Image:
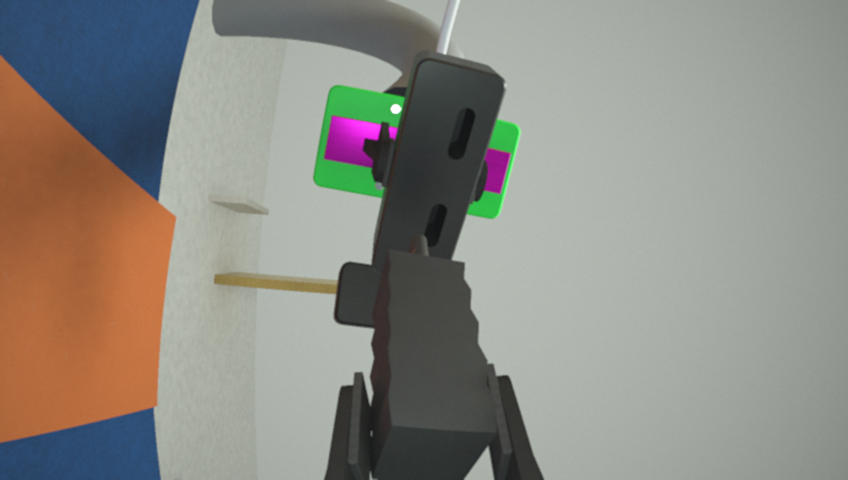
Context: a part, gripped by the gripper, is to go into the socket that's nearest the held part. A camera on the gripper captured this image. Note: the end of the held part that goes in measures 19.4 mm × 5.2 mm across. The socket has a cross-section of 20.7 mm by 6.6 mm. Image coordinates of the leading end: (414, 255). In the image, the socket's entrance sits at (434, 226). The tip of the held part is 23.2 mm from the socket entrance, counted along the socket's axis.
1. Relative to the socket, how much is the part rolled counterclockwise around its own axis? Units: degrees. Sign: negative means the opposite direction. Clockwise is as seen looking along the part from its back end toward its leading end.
-0.6
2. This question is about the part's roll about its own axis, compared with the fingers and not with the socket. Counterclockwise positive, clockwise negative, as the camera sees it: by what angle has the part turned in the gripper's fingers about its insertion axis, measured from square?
-16.6°
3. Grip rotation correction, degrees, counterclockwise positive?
+16.6°
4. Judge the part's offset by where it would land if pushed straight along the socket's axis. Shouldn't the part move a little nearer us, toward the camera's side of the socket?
No
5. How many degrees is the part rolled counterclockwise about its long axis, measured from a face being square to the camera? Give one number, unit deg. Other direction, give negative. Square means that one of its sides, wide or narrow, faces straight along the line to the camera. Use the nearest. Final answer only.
-17.0
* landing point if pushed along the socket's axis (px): (412, 223)
